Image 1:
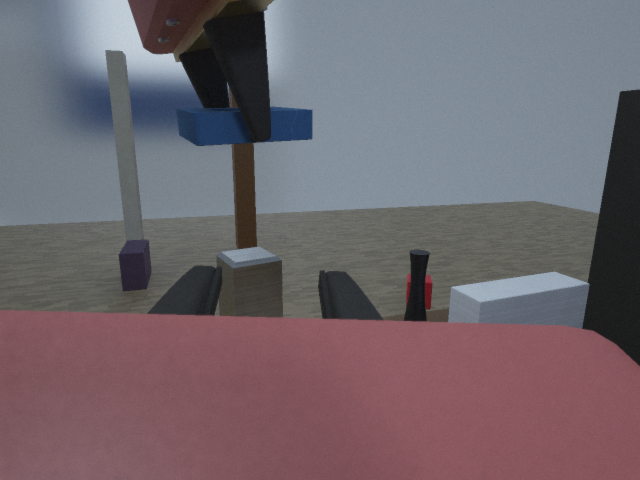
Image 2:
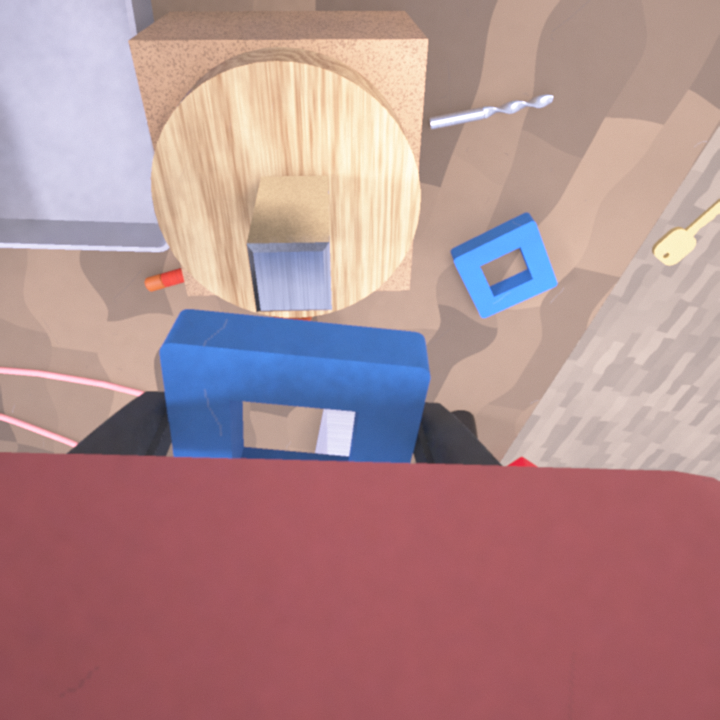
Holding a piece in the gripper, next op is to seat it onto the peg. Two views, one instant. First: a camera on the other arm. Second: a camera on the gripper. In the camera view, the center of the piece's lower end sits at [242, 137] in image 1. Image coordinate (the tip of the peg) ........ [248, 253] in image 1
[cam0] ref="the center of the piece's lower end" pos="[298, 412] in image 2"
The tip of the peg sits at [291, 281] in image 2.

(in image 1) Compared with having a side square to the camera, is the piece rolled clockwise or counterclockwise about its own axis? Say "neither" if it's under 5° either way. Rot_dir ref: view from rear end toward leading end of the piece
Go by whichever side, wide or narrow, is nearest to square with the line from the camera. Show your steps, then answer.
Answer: Across its leading end, its midline runs from [186, 140] to [293, 134]
Square to the camera, that would run from [186, 138] to [296, 135]
So it's rolled about 15° counterclockwise
So: Counterclockwise
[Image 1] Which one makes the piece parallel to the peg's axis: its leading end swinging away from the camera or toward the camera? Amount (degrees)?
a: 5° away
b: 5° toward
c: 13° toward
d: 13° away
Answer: b
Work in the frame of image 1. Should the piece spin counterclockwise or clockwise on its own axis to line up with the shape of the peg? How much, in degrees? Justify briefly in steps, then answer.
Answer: Across its leading end, its midline runs from [186, 140] to [293, 134]
Matched to the peg, that would run from [187, 140] to [290, 134]
So it's rolled about 6° clockwise
So: 6° counterclockwise
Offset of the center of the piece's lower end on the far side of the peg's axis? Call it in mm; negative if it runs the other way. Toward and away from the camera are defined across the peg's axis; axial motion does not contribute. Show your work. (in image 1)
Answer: Image 1: leading end at [242, 137], peg at [248, 253]
Image 2: leading end at [298, 412], peg at [291, 281]
Let g be the gap along the axis, d the offset away from image 1's camera, and s the offset to the right in image 1
s ≈ -0.6 mm
In image 1 it looks 55.6 mm out along the axis: 0.96 g + 0.27 d = 55.6
In image 2 it looks 4.2 mm across the axis (right is positive): 0.97 d - 0.22 s = 4.2
Solving: g = 56.7 mm, d = 4.2 mm
So: 4.2
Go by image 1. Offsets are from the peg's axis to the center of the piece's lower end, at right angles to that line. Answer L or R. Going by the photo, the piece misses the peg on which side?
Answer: L
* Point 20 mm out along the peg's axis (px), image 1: [246, 214]
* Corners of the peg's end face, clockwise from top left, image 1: [221, 251], [259, 246], [276, 256], [235, 262]
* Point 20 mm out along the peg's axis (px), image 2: [288, 319]
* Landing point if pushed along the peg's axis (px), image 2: [304, 284]
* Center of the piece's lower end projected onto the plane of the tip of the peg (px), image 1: [247, 251]
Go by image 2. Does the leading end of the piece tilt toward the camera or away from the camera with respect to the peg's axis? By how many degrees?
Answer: 3° away
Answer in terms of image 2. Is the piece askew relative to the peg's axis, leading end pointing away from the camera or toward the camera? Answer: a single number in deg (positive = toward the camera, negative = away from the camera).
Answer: -3
